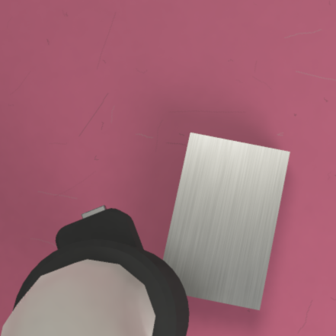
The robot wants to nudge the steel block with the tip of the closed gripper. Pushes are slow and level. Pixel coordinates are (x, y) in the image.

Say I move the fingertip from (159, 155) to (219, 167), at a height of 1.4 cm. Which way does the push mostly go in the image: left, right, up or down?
right

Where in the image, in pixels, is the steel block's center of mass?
(225, 221)

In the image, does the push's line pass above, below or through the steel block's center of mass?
Above it

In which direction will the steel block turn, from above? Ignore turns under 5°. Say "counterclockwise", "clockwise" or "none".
clockwise
